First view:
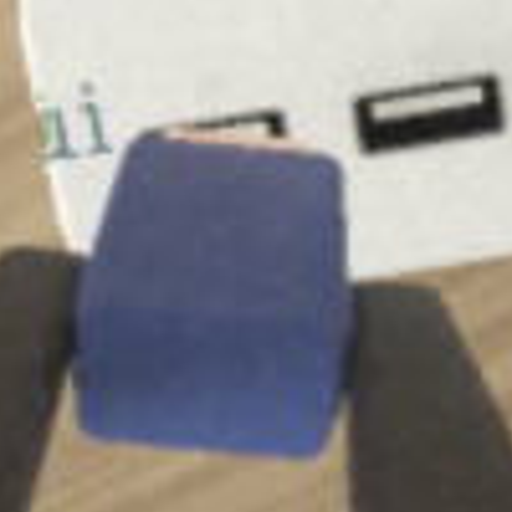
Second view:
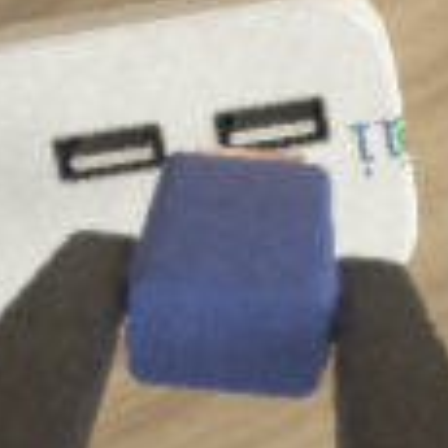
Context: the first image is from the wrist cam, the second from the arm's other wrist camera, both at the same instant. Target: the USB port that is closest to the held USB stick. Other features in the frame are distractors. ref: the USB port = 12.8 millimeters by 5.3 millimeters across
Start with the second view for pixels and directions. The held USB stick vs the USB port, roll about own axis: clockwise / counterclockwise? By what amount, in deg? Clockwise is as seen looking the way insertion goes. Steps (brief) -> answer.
Across its tip, its midline runs from [194, 163] to [303, 174]
Matched to the USB port, that would run from [195, 177] to [303, 160]
So it's rolled about 15° clockwise
Final answer: Clockwise, 15 degrees
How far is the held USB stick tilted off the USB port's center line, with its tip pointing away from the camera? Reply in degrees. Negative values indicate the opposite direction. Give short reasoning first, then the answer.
If it were straight, the held USB stick would be seen about 17° from end-on
It's seen about 17° from end-on
Its tail end leans 17 - 17 = 0°
Final answer: 0
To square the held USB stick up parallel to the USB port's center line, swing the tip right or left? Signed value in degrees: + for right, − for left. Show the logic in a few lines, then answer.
Tip at [249, 168]
30 mm back along its center line: [236, 263]
If it were straight, that would be at [236, 263]
The difference has a component of 0.0 px right
At about 11.04 px/mm, that's 0.0 / 11.04 = 0.0 mm
Its tail end leans asin(0.0 / 30) = 0° that way
Final answer: 0
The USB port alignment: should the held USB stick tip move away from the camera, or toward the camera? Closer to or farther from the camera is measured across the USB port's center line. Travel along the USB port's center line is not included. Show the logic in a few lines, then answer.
The second view: tip at [249, 168], USB port at [271, 127]
The first view: tip at [235, 159], USB port at [215, 150]
Let g be the gap along the axis, d the offset away from the second view's camera, and s the offset to the right in the second view
s ≈ -2.0 mm
In the second view it looks 4.7 mm out along the axis: 0.26 g + 0.96 d + 0.02 s = 4.7
In the first view it looks 0.5 mm out along the axis: 0.28 g - 0.96 d + 0.06 s = 0.5
Solving: g = 9.9 mm, d = 2.2 mm
Final answer: Toward
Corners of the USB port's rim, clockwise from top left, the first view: [138, 132], [281, 109], [291, 166], [149, 189]
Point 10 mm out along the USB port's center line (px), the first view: [209, 183]
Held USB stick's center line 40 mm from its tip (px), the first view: [212, 335]
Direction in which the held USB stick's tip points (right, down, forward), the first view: [-0.02, -0.16, 0.99]
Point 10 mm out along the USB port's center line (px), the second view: [269, 151]
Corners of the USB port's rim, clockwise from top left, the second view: [212, 114], [322, 96], [330, 140], [220, 157]
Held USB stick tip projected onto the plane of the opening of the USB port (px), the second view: [252, 144]
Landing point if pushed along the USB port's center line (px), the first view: [240, 127]
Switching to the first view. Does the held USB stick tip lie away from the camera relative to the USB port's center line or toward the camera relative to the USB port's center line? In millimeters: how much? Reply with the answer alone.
Toward, 2.4 mm
